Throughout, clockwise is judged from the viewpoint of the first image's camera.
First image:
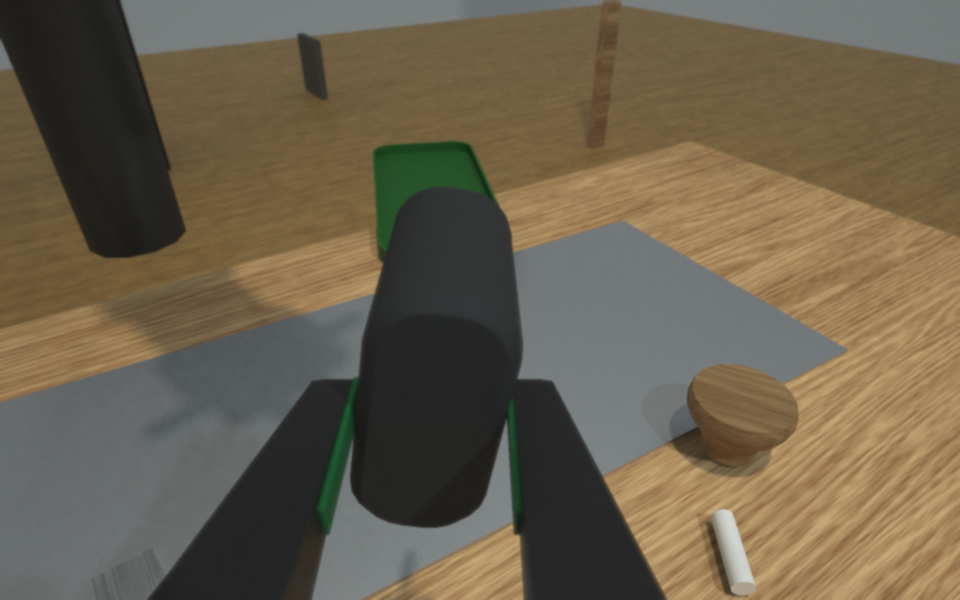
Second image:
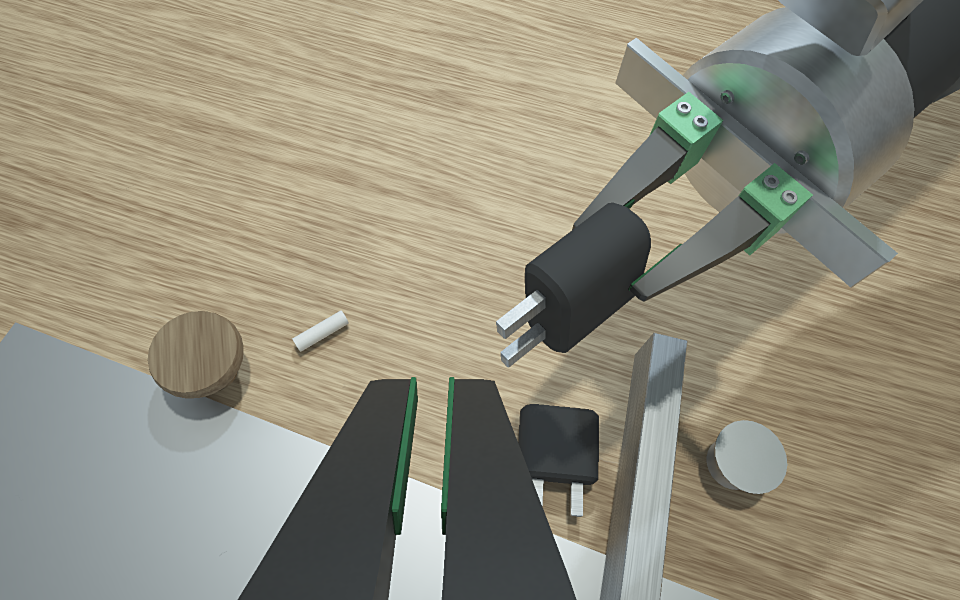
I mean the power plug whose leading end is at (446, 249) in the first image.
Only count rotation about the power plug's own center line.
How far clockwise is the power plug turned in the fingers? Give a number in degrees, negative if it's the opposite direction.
+10
